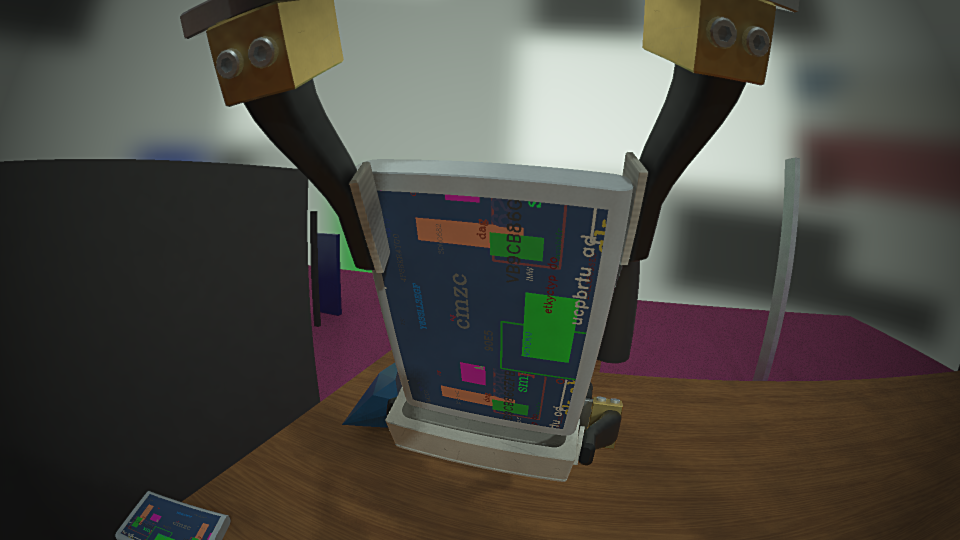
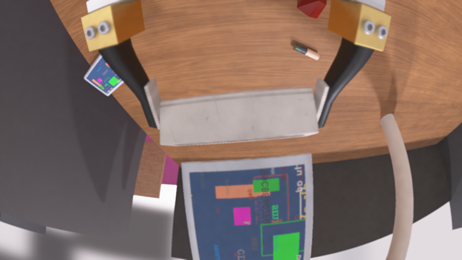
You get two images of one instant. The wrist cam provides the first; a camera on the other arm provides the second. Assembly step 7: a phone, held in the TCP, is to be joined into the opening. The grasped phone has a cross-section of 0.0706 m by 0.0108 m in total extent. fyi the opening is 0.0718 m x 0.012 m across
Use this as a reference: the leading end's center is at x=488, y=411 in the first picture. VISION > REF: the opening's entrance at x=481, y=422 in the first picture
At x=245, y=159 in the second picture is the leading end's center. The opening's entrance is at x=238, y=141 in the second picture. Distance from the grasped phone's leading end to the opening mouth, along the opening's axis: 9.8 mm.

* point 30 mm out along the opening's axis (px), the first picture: x=479, y=379
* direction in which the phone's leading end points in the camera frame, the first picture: [0.02, 0.83, 0.55]
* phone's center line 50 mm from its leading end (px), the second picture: x=251, y=243
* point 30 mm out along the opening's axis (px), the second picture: x=242, y=196
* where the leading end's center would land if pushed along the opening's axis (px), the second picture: x=244, y=140
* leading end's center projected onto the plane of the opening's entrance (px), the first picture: x=489, y=424
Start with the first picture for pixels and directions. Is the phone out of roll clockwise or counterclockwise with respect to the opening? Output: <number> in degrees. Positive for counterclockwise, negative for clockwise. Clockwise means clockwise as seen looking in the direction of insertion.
0
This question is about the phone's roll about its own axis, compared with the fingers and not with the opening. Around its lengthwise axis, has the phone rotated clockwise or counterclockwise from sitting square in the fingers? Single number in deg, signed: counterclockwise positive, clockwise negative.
-13
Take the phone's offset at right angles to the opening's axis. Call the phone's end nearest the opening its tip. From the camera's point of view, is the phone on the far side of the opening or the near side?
The near side
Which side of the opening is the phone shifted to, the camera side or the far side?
The camera side, 1 mm.
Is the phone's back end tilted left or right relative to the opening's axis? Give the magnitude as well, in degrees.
0°
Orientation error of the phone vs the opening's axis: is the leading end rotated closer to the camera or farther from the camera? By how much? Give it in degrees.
0°
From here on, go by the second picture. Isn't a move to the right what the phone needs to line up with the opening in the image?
No
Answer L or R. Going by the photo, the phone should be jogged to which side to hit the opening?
L
